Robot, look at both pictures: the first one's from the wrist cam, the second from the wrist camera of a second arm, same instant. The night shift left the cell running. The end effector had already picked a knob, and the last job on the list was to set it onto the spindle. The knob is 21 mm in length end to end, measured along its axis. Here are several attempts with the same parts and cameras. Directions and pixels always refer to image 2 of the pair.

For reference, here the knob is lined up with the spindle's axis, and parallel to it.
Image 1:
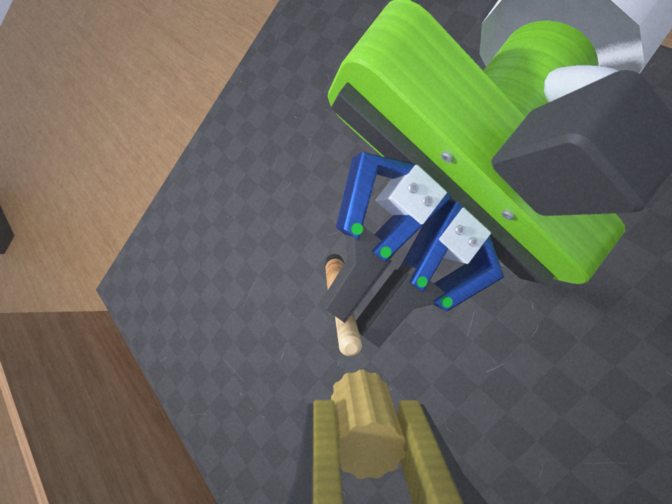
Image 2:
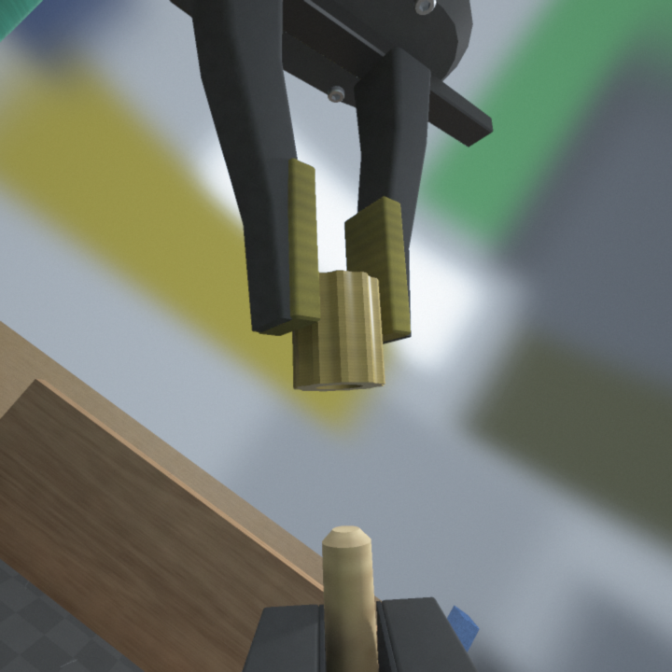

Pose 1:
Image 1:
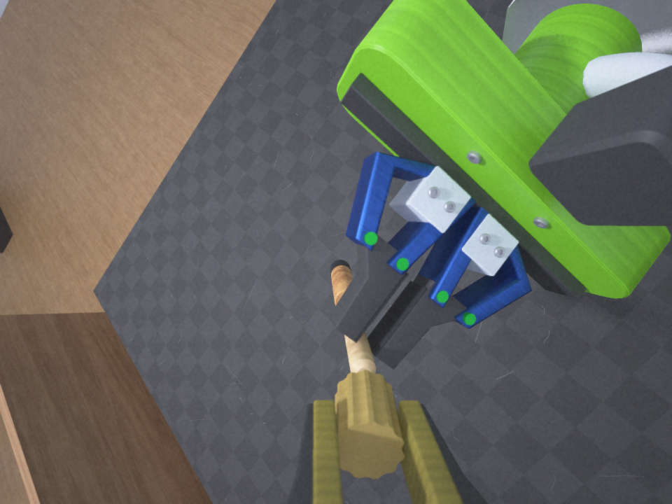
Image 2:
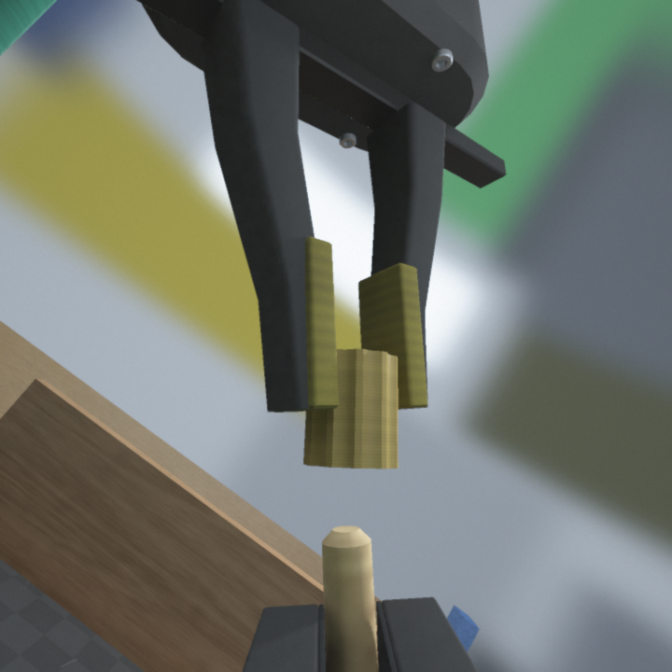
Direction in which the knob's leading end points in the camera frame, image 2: [-0.03, 0.97, -0.26]
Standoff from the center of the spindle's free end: 10.8 mm

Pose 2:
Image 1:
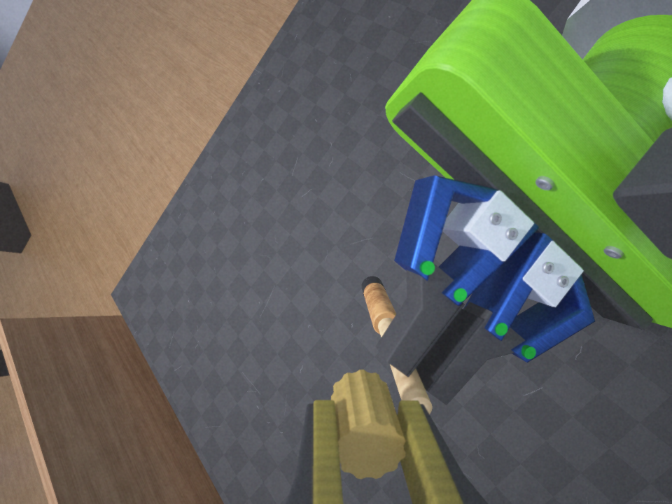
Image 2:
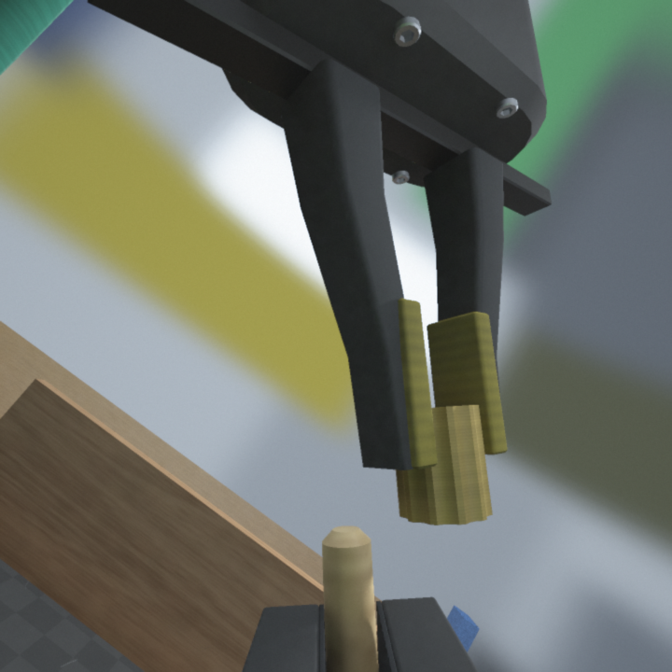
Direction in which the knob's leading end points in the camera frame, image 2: [0.06, 0.98, -0.19]
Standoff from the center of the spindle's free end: 0.4 mm

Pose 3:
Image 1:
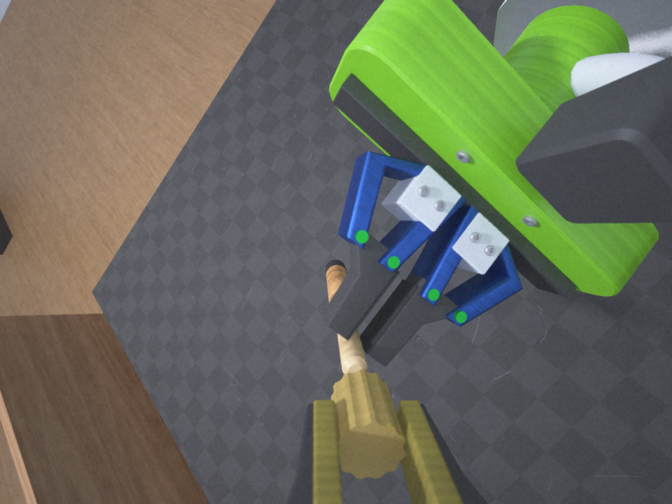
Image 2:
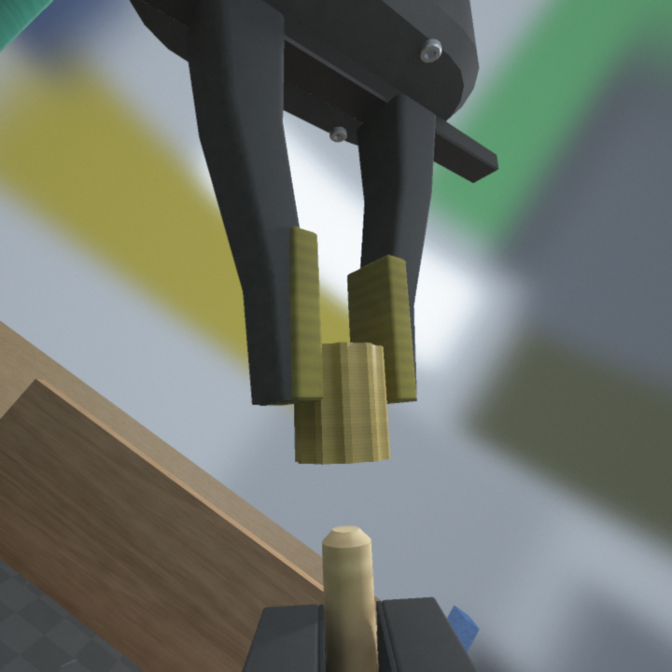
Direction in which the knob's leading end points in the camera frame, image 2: [0.04, 0.98, -0.21]
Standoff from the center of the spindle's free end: 12.0 mm

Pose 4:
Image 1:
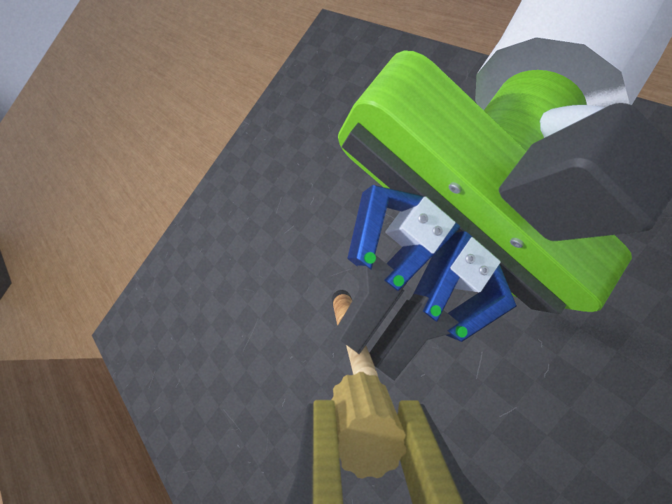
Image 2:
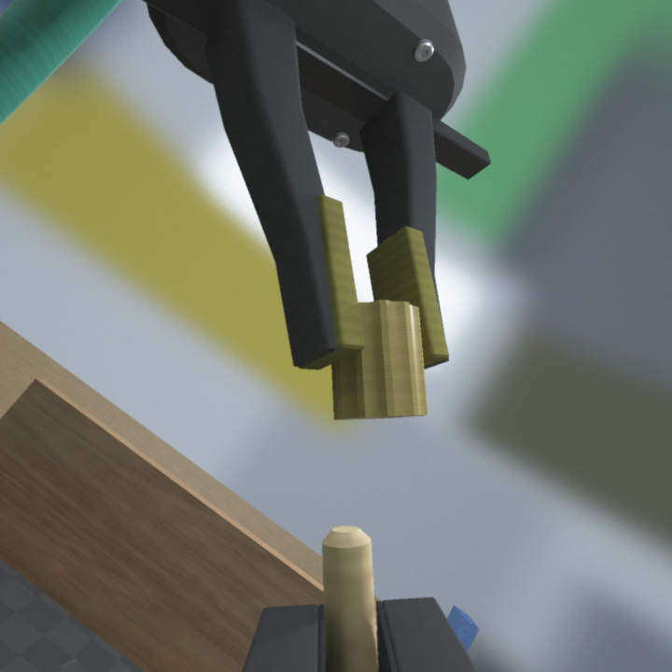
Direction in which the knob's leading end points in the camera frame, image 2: [0.05, 0.98, -0.22]
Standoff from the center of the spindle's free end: 19.4 mm
